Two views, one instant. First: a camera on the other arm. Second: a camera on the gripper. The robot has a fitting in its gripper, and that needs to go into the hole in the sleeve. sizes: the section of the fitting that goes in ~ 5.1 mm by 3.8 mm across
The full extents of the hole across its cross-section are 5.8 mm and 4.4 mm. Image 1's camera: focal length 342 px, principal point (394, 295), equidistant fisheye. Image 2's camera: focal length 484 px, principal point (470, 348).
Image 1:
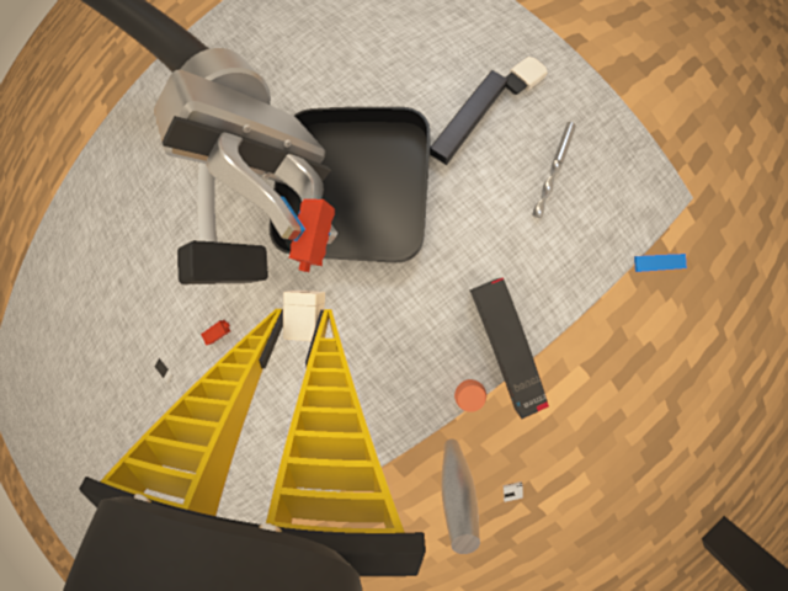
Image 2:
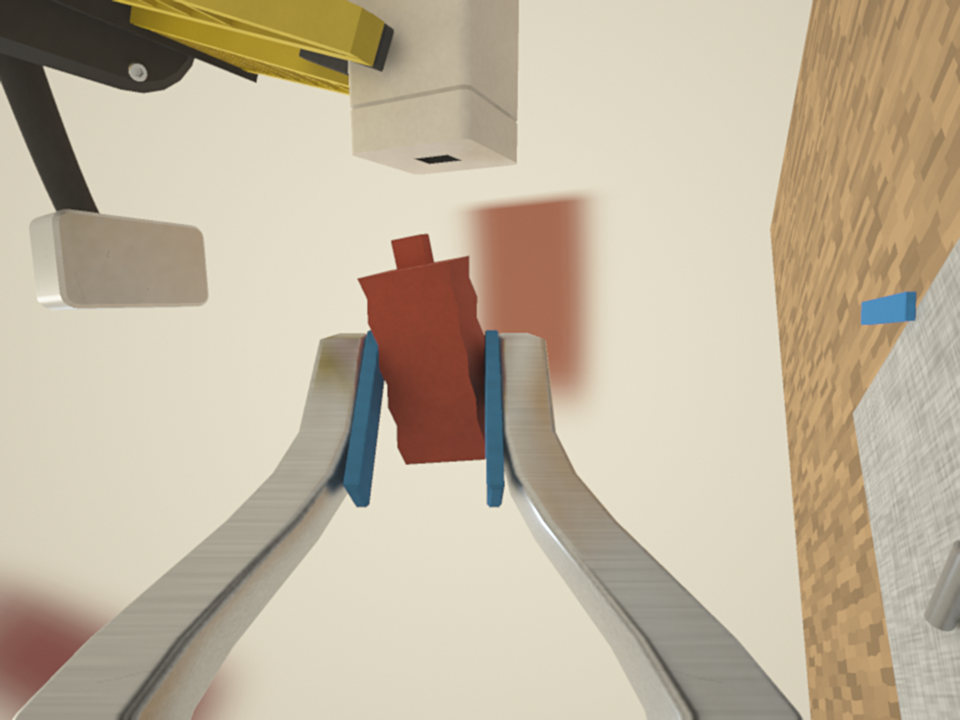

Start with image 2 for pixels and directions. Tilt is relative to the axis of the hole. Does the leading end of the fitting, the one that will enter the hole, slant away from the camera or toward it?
toward

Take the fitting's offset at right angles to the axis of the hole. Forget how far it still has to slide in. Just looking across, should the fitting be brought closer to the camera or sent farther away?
closer

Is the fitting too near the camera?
No

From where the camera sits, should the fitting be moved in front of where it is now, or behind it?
in front

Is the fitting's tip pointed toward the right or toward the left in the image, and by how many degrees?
Toward the left, 11°

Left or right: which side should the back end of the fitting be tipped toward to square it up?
Left

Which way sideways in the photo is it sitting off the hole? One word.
left

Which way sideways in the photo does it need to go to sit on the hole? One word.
right
